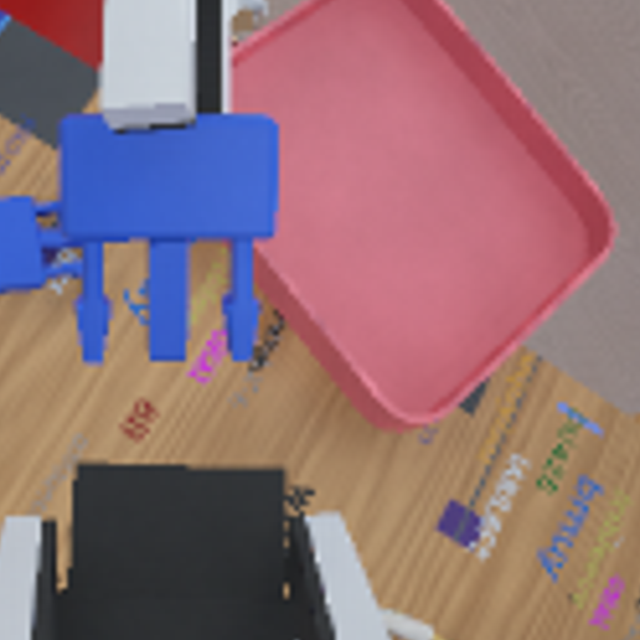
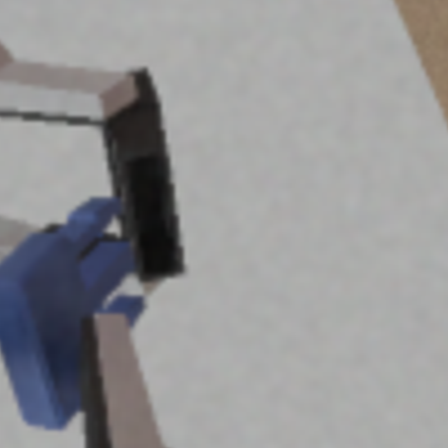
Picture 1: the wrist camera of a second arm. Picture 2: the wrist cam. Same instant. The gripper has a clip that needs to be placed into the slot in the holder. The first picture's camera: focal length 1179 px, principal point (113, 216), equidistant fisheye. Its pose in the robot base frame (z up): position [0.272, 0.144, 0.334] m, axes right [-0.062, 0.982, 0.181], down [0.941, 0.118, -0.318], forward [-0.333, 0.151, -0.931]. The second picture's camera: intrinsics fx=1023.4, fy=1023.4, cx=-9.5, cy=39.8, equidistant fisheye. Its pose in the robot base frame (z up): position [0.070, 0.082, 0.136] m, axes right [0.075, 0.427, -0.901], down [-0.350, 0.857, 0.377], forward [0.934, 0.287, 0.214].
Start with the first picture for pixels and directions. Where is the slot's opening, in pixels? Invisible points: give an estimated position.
(180, 472)
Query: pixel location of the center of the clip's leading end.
(166, 356)
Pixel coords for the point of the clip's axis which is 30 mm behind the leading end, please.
(168, 151)
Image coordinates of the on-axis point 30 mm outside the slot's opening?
(186, 284)
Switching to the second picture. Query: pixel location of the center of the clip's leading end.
(119, 253)
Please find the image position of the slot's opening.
(152, 216)
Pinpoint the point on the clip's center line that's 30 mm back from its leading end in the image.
(36, 344)
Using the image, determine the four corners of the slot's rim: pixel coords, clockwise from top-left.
(125, 160), (161, 153), (178, 270), (144, 276)
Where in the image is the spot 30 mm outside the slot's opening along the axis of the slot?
(175, 297)
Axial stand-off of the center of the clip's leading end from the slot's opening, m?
0.0157 m
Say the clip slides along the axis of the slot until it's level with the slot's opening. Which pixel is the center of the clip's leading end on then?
(111, 213)
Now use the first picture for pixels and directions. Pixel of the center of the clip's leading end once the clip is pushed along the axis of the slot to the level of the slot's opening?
(162, 460)
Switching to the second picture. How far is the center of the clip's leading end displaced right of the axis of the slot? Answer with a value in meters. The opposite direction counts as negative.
-0.0080
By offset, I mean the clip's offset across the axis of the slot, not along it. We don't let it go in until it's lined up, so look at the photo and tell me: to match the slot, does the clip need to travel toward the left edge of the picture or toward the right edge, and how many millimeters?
Toward the right edge, 8.0 mm
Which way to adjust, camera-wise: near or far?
Far.
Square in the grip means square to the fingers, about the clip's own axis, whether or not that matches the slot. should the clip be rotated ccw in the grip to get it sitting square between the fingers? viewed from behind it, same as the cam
no
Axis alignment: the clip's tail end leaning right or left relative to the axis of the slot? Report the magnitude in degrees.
left, 34°
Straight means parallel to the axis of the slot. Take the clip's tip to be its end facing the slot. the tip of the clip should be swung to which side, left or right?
left
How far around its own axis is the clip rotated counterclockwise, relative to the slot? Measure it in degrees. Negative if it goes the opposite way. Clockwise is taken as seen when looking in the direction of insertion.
+5
